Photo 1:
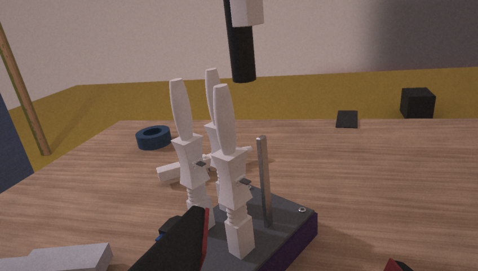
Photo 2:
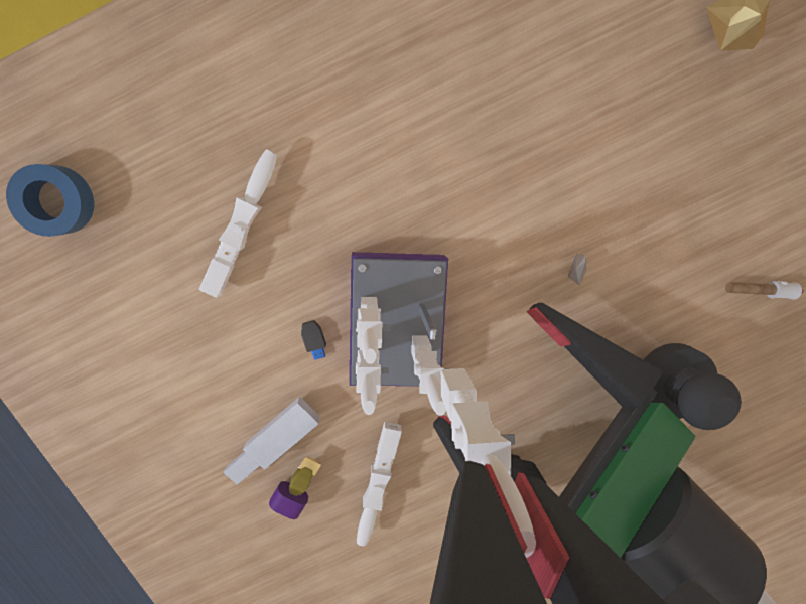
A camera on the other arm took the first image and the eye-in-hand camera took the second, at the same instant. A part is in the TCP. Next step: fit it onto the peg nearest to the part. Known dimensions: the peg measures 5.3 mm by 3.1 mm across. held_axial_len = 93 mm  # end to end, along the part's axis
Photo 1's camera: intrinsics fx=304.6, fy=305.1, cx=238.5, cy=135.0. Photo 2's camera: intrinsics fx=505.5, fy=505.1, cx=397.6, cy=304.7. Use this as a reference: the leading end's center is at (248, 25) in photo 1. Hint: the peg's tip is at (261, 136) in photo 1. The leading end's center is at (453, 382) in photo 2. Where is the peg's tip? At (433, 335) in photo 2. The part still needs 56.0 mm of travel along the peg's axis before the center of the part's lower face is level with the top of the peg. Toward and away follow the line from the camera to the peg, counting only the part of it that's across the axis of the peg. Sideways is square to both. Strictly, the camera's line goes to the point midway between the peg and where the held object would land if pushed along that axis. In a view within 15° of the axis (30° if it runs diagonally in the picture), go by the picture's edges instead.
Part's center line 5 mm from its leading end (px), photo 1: (247, 13)
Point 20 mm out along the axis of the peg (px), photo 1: (258, 100)
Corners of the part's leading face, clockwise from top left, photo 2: (440, 369), (465, 368), (465, 395), (441, 397)
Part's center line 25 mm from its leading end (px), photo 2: (465, 409)
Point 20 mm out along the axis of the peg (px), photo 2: (439, 347)
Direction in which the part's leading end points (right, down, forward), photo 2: [-0.06, -0.23, 0.97]
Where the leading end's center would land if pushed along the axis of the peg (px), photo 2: (434, 340)
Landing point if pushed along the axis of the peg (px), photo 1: (258, 138)

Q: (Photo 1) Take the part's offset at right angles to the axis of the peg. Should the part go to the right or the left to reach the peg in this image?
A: The right

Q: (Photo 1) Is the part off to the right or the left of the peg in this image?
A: The left

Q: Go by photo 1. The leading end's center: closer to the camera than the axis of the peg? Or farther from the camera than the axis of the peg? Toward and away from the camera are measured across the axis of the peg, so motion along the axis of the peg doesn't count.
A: Closer

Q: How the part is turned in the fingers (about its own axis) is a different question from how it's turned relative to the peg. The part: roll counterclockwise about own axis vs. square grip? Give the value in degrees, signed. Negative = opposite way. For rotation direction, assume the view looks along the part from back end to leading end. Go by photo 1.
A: +21
